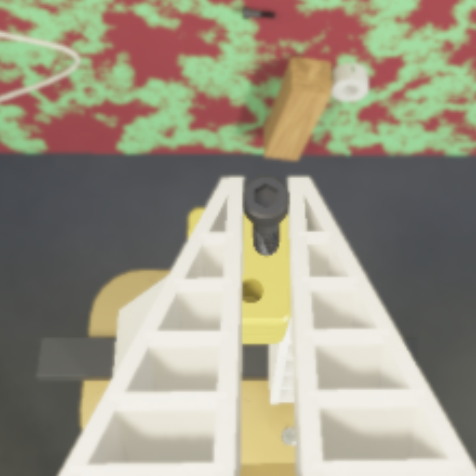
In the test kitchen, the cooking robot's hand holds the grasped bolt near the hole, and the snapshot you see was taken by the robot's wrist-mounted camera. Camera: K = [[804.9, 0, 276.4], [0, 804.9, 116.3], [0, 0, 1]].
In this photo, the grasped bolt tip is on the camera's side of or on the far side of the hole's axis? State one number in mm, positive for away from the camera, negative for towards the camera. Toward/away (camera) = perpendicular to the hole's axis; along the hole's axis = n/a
0.7
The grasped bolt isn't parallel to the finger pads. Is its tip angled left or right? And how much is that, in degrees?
0°
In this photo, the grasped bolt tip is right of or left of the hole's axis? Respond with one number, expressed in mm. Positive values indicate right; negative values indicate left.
1.8
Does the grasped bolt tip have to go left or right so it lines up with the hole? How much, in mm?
left, 1.8 mm
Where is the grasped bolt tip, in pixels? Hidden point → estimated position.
(266, 243)
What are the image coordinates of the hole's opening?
(250, 290)
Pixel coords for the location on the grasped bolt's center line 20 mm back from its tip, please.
(265, 197)
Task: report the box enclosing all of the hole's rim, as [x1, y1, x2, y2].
[237, 278, 263, 303]
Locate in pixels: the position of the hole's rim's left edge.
(237, 288)
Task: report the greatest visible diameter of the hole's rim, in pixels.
26 px
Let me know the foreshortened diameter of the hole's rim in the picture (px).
25 px
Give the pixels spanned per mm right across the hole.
4.8
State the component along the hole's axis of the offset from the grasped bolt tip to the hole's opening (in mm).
24.8 mm
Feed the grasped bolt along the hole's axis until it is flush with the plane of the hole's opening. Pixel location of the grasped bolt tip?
(259, 288)
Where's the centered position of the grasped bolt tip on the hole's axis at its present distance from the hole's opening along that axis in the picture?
(256, 245)
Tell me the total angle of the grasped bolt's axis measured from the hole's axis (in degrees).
3°
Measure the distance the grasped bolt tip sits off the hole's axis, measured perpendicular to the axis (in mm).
1.9 mm
